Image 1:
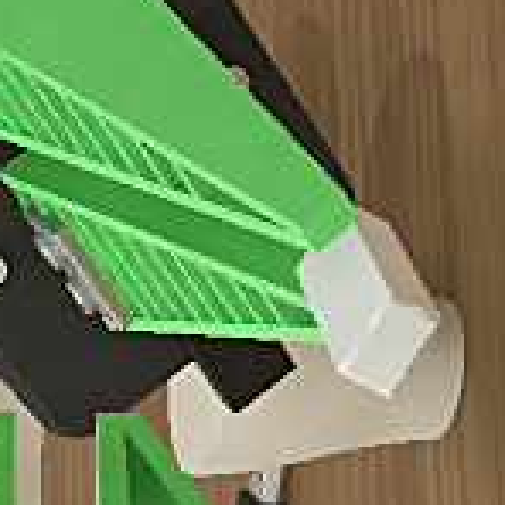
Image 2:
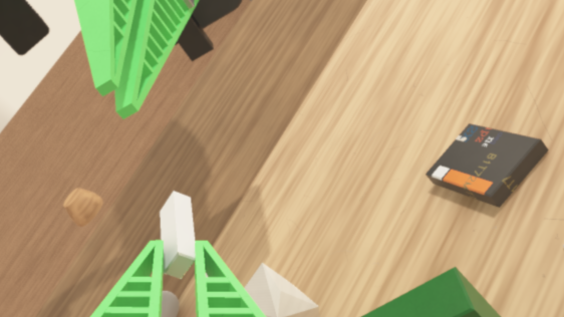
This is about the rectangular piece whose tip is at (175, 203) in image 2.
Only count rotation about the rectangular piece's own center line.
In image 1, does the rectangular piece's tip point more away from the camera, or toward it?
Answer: toward
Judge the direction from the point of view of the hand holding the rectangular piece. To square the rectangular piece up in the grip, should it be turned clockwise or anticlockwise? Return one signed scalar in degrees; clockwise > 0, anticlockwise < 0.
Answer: -28
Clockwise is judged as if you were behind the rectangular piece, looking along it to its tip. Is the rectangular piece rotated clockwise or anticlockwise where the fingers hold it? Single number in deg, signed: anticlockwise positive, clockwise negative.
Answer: -28
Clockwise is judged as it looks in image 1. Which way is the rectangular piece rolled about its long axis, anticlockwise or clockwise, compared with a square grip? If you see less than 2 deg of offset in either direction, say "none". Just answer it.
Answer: anticlockwise
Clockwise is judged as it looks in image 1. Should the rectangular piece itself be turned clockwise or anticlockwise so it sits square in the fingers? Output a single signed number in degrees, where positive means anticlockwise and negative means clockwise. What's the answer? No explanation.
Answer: -28
